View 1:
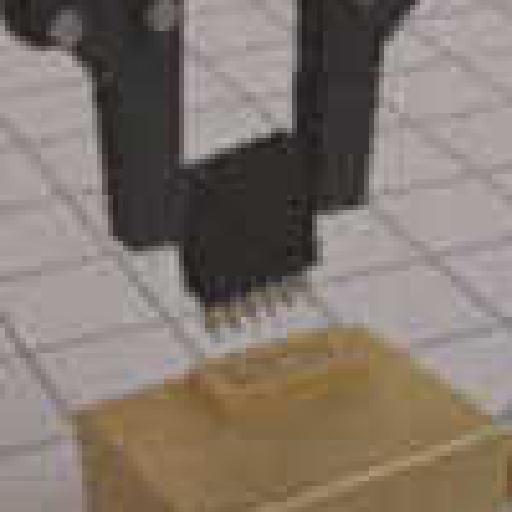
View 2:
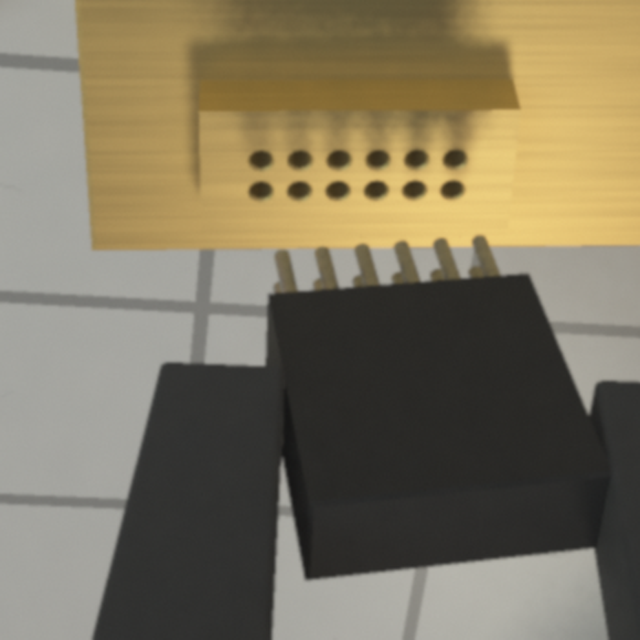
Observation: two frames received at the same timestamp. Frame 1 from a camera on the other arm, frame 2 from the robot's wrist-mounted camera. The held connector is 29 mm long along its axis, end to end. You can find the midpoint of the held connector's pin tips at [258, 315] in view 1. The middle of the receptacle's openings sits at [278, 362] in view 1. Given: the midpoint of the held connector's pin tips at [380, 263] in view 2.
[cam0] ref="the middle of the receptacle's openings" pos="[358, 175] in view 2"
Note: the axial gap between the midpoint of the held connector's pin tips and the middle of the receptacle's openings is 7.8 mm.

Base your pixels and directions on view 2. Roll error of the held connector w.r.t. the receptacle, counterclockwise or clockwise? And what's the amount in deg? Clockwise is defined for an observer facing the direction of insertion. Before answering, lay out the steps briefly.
Across its tip, its midline runs from [281, 271] to [477, 256]
Matched to the receptacle, that would run from [281, 273] to [477, 254]
So it's rolled about 1° clockwise
Final answer: clockwise, 1°
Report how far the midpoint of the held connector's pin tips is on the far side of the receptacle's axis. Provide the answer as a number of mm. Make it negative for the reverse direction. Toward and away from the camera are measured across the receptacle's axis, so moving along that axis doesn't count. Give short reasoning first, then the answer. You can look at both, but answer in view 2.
View 2: tip at [380, 263], receptacle at [358, 175]
View 1: tip at [258, 315], receptacle at [278, 362]
Let g be the gap along the axis, d the offset away from view 2's camera, and s the offset to the right in view 2
s ≈ 1.2 mm
In view 2 it looks 7.8 mm out along the axis: 0.62 g + 0.78 d - 0.01 s = 7.8
In view 1 it looks 8.0 mm out along the axis: 0.88 g + 0.38 d - 0.29 s = 8.0
Solving: g = 7.9 mm, d = 3.8 mm
Final answer: +3.8
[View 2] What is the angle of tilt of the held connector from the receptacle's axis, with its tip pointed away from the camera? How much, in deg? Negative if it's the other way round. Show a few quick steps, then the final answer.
If it were straight, the held connector would be seen about 42° from end-on
It's seen about 42° from end-on
Its tail end leans 42 - 42 = 0°
Final answer: 0
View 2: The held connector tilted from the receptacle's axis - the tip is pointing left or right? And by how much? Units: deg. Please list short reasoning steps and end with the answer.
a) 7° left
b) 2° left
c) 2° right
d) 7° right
Tip at [380, 263]
20 mm back along its center line: [430, 432]
If it were straight, that would be at [398, 439]
The difference has a component of 32.7 px right
At about 13.05 px/mm, that's 32.7 / 13.05 = 2.5 mm
Its tail end leans asin(2.5 / 20) = 7° that way, so its tip points left
Final answer: a
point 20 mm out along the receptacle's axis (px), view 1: [275, 254]
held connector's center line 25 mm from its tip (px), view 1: [238, 181]
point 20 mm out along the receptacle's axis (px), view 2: [372, 332]
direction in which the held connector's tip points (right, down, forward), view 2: [-0.18, -0.49, 0.85]
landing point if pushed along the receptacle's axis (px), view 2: [374, 206]
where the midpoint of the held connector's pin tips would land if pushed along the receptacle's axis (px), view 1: [259, 356]
